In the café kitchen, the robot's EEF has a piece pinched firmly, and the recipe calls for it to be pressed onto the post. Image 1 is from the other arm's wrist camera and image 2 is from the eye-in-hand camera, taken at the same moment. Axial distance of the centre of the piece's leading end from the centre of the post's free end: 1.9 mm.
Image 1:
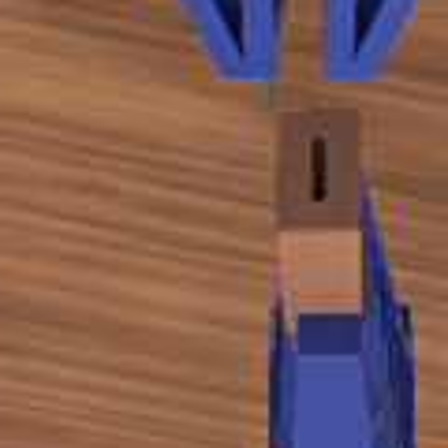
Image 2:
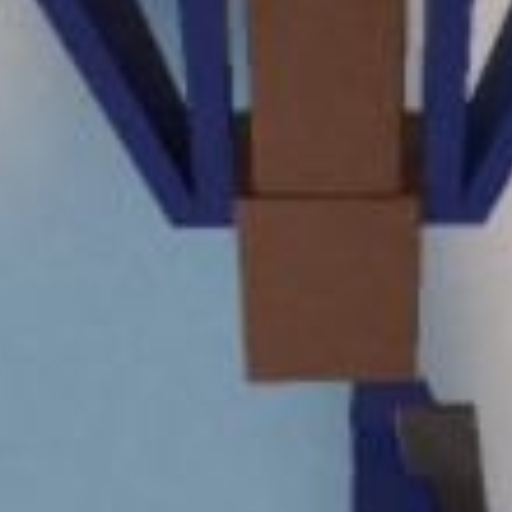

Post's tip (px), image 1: (266, 85)
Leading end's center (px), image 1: (318, 169)
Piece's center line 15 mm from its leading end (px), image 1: (322, 249)
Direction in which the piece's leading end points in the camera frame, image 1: [-0.03, -0.46, -0.89]
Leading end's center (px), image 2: (330, 341)
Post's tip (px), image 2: (435, 408)
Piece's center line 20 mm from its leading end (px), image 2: (328, 158)
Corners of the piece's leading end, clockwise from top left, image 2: (245, 300), (413, 298), (416, 383), (245, 385)
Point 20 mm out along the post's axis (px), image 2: (413, 268)
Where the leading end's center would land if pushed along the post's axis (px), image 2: (333, 354)
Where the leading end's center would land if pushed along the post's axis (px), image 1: (321, 156)
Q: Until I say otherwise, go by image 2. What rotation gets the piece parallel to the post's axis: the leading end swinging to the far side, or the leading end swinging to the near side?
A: Far side
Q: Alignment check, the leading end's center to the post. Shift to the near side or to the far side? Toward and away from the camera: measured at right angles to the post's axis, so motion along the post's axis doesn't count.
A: Near side
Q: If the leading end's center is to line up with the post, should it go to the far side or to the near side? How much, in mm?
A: Near side, 5.4 mm
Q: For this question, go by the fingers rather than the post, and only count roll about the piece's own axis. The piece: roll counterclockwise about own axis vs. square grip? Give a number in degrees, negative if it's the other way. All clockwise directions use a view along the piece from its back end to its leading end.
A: 0.0
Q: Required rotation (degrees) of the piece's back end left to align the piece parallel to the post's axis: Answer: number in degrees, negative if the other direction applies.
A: 6.4
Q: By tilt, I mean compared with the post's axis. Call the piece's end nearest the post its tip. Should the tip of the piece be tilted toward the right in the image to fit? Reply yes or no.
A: yes
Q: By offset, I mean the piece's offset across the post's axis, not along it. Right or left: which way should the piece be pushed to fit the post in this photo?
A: It should be pushed to the right.
